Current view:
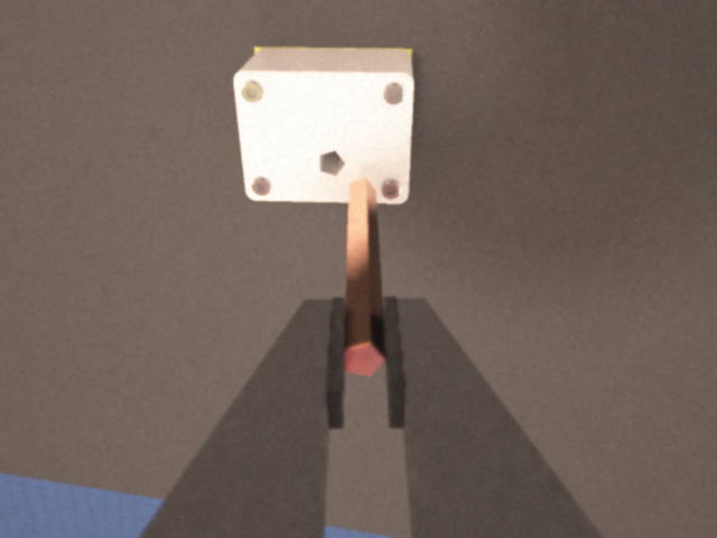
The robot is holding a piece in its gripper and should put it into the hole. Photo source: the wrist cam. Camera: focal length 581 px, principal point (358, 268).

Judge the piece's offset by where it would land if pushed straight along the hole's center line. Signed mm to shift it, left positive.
10 mm

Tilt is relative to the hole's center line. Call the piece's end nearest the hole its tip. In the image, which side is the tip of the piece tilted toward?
Left

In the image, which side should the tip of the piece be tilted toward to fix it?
Right
